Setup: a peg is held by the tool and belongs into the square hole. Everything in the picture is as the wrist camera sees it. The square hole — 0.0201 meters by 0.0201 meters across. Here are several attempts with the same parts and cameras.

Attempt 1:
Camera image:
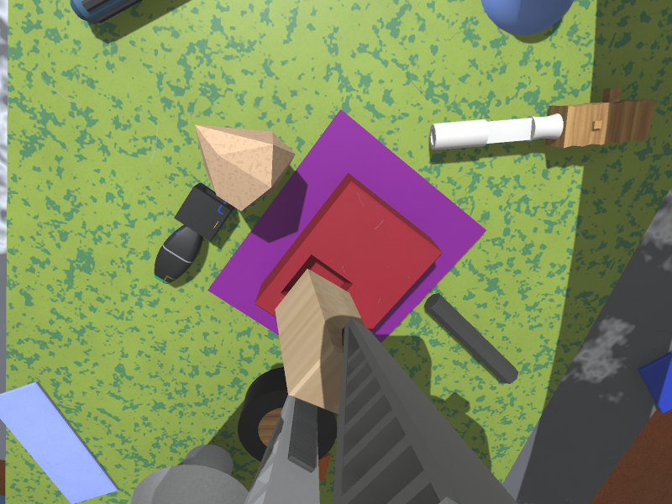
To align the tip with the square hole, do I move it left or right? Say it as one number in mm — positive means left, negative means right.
-1.4
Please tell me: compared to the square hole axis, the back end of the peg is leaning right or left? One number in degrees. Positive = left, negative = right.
-11.7
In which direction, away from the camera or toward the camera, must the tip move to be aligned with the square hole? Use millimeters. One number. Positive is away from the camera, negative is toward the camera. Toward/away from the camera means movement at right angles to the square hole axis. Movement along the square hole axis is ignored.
+1.3
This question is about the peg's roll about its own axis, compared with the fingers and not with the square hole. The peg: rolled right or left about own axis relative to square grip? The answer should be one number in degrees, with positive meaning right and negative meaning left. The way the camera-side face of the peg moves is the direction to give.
+0.1
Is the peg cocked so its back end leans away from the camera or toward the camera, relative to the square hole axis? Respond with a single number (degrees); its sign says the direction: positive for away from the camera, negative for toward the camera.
+6.5

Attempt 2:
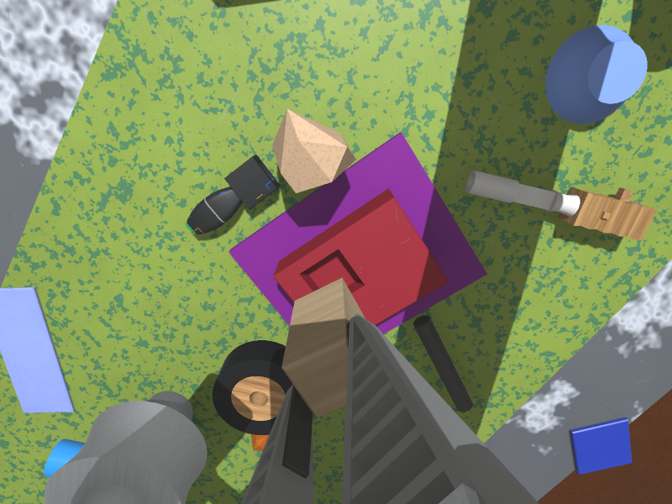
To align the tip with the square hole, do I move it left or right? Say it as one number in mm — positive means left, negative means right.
-0.1
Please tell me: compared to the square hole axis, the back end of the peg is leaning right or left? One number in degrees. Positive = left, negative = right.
-0.9
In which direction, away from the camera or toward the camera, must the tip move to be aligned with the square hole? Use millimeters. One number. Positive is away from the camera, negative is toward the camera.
+0.1
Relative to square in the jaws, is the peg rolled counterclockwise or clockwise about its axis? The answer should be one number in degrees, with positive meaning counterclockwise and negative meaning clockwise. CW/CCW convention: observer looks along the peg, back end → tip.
-24.4
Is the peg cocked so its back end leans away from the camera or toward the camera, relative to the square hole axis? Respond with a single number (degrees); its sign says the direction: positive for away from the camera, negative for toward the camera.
-0.6

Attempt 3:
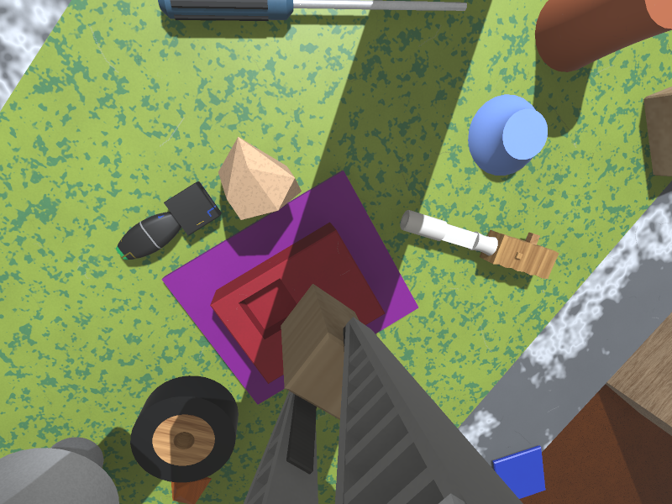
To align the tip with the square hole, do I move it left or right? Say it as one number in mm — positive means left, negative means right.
+17.2
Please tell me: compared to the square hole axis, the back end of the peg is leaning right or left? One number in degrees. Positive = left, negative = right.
0.0
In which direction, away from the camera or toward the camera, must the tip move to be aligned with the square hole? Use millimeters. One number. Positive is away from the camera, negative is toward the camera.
+4.5
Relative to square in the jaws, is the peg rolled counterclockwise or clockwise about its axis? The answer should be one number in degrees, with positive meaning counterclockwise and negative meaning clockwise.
-0.3
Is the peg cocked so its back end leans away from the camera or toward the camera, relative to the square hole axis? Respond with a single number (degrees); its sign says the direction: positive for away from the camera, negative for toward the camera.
0.0

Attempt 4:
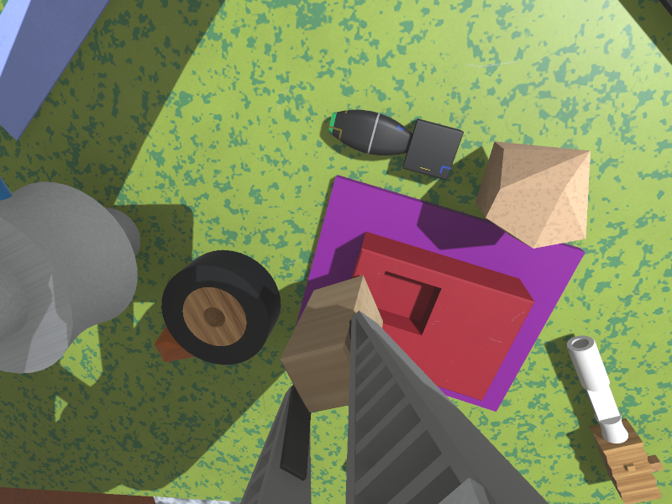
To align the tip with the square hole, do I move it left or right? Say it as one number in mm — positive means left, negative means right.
-19.4
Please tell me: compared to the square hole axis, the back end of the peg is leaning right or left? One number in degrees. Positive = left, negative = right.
+1.4
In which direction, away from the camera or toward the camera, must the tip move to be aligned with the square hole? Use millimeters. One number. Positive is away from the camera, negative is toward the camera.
-2.7
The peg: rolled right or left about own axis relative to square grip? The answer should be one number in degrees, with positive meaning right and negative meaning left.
+29.7
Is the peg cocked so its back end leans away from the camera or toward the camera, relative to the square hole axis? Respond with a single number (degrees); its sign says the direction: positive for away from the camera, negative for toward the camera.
+2.0

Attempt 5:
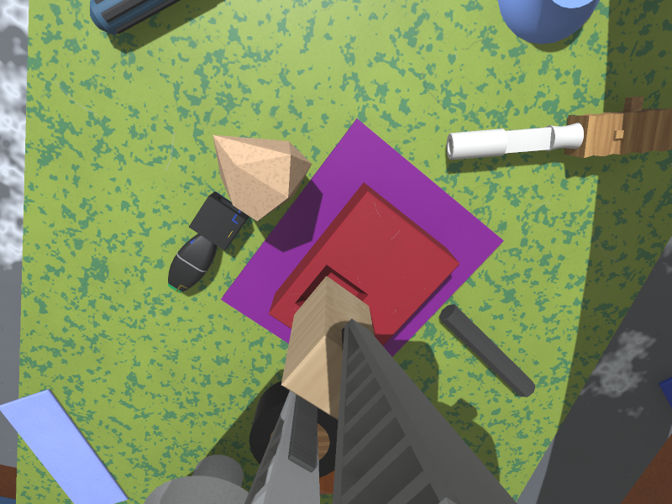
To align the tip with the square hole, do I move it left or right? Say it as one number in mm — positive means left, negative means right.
0.0
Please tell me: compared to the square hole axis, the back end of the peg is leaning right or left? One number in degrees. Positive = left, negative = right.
0.0
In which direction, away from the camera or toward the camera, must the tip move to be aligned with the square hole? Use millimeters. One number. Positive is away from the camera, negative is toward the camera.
0.0
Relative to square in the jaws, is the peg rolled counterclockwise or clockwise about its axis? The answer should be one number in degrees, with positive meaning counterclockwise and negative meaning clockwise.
0.0
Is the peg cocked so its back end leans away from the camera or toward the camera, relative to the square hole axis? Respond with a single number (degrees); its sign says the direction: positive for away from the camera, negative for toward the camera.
0.0

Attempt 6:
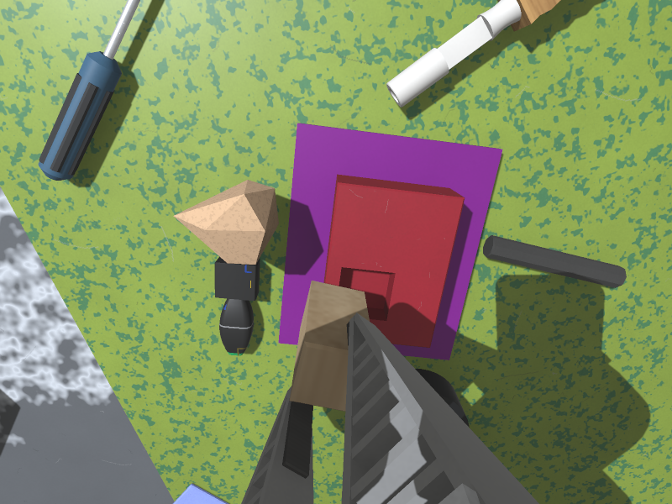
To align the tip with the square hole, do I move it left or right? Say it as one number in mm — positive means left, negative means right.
-12.5
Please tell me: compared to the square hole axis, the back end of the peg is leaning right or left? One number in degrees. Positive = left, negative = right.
0.0
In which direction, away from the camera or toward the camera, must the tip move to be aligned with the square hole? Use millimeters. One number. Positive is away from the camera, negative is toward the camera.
-1.3
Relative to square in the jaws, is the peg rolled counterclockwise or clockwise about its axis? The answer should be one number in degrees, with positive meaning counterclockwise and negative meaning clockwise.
+24.3
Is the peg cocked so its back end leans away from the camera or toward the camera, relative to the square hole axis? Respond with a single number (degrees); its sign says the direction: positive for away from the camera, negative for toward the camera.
0.0
